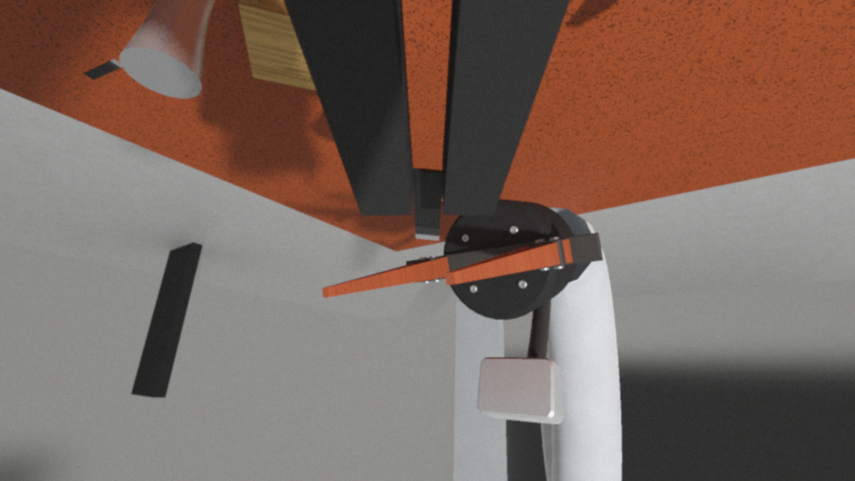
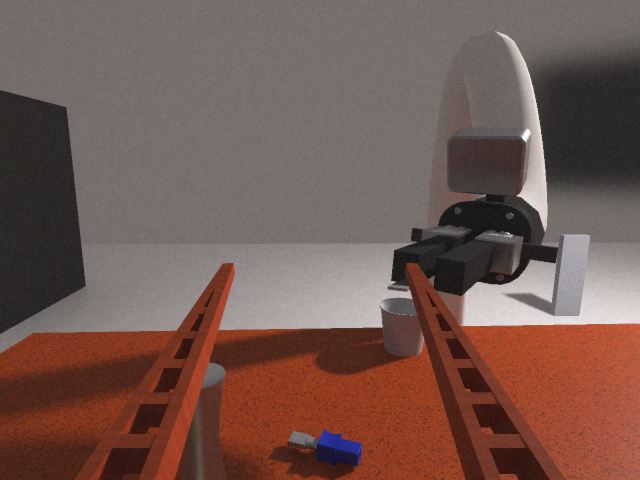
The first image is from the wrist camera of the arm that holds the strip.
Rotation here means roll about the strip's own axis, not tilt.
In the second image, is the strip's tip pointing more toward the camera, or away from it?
Toward

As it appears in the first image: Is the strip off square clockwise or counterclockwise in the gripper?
Clockwise

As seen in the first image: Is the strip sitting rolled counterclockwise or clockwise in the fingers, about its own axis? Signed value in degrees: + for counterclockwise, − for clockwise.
-6
